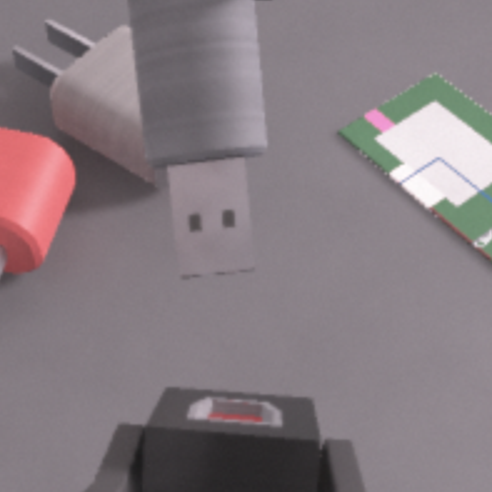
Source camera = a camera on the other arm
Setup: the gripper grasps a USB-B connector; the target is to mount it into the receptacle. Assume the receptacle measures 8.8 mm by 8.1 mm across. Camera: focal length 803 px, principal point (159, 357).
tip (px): (218, 272)
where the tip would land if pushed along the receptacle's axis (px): (209, 415)
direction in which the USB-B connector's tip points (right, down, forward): [0.12, 0.98, 0.18]
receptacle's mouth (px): (235, 410)
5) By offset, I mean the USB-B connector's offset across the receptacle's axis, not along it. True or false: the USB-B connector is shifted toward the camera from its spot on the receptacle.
True
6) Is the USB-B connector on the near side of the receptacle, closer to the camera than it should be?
Yes
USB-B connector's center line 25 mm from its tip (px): (194, 34)
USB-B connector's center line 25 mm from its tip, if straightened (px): (233, 31)
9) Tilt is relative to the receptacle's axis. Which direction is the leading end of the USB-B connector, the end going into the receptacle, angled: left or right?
right
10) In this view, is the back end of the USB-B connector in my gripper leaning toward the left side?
Yes
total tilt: 9°
